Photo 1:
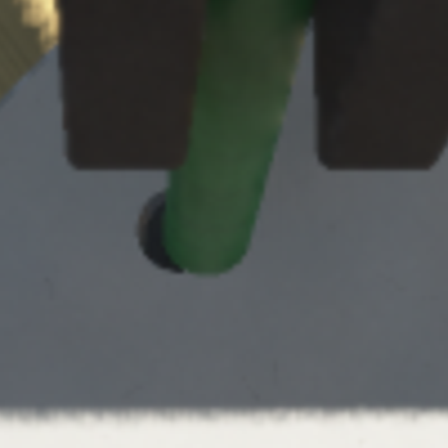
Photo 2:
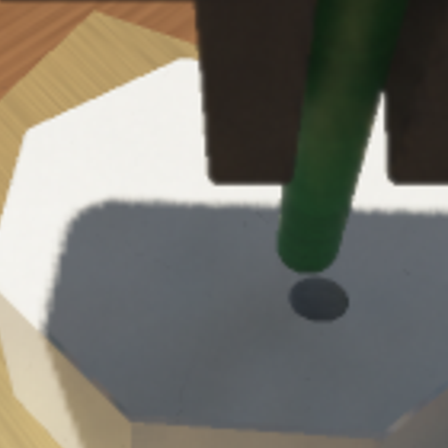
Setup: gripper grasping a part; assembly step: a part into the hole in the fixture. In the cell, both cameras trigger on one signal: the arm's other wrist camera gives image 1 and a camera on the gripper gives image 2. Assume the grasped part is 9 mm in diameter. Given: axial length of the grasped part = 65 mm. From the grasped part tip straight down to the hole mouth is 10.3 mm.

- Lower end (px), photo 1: [206, 234]
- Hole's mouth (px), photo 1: [178, 229]
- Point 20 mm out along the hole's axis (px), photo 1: [176, 223]
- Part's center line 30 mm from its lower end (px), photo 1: [236, 71]
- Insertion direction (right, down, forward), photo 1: [0.07, -0.21, 0.98]
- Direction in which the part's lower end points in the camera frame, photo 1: [0.00, 0.19, 0.98]
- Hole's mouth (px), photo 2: [318, 299]
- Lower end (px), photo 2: [307, 244]
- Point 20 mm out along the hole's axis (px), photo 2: [339, 196]
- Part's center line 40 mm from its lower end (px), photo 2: [339, 77]
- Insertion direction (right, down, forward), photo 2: [-0.07, 0.56, 0.83]
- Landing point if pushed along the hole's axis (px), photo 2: [299, 294]
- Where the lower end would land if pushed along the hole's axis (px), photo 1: [205, 236]

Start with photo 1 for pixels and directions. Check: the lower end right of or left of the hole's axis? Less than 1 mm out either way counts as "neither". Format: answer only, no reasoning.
Right

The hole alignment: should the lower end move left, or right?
Left

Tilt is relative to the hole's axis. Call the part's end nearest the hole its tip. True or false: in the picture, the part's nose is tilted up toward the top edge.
False

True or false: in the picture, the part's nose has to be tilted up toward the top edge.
True

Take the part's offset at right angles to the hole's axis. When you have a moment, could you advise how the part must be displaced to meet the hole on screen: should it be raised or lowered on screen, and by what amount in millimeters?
Raised, 0.7 mm

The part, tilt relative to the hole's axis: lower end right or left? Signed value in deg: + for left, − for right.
+3.5

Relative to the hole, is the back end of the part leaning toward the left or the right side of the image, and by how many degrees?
Toward the right side, 3.5 degrees
